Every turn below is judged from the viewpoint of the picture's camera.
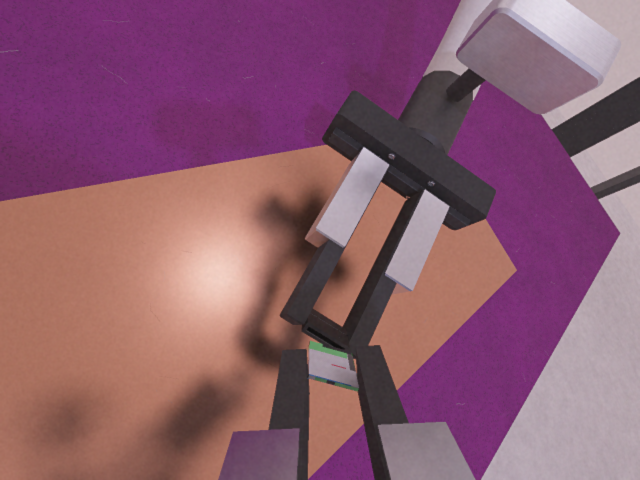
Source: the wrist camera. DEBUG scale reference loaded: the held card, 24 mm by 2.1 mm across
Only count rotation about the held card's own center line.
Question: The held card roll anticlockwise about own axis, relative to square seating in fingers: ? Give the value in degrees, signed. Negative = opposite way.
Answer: -20
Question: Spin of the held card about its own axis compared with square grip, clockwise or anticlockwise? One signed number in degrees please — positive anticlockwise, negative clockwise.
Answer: -20
